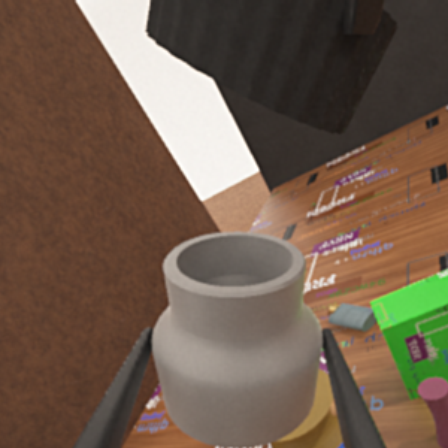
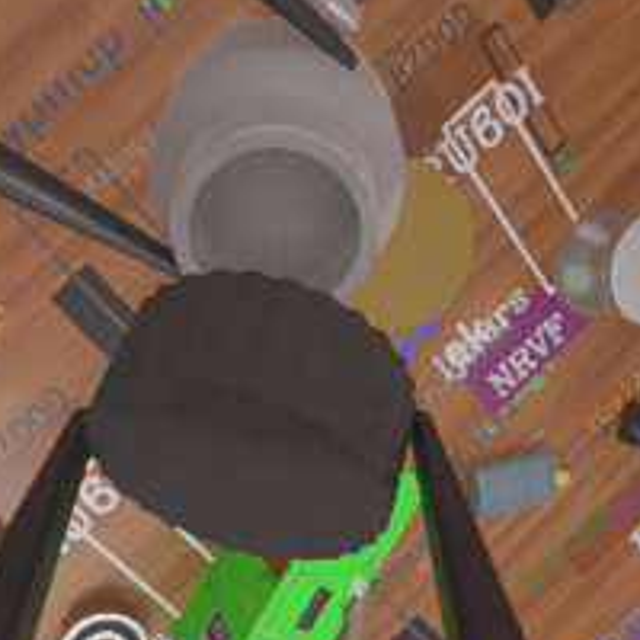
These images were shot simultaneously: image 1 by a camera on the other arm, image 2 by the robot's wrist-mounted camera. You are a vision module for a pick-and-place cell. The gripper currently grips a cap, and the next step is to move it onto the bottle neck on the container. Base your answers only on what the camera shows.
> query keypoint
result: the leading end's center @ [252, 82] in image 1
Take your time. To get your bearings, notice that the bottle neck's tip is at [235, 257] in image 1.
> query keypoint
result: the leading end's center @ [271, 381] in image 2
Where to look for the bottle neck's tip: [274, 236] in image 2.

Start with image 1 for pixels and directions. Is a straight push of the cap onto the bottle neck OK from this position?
Not yet. Tilt the cap's back end 22.3° left and 3.8° away from the camera, pivoting on its leading end. Shift the cap 4.8 mm left and 3.4 mm towards the camera. Then slide it straight on.
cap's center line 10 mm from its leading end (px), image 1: [272, 22]
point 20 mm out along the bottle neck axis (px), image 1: [231, 175]
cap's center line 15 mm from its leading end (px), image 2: [240, 465]
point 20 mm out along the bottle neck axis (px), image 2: [271, 290]
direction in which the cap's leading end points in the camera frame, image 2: [0.26, -0.81, 0.52]
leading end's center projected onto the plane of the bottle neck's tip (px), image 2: [276, 266]
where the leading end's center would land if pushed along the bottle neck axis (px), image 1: [253, 252]
